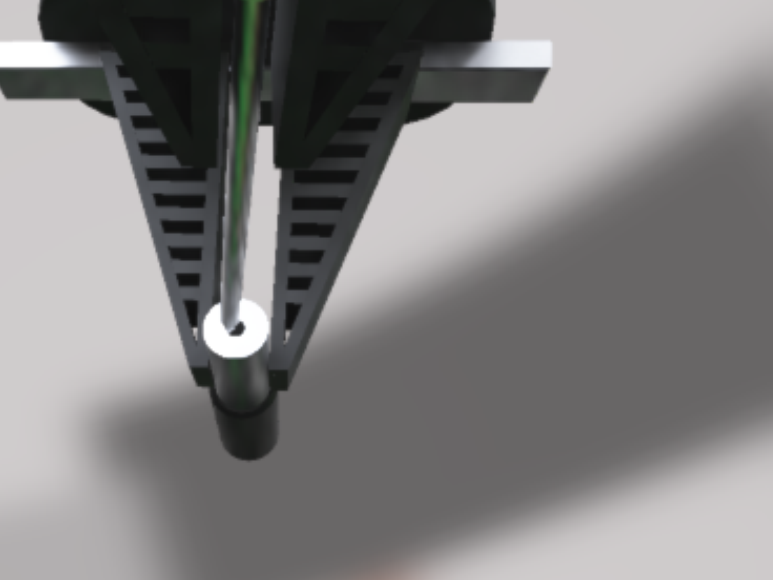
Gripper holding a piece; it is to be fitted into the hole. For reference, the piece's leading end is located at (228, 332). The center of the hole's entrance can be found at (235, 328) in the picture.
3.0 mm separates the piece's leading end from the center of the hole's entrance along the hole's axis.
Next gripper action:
Tilt the piece's rear end 6° to the left, pivoting on its tip. Shift the piece 1 mm to the right and 2 mm away from the viewer. Then guide it straight in.
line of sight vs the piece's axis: 28°
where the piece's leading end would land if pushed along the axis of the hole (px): (229, 341)
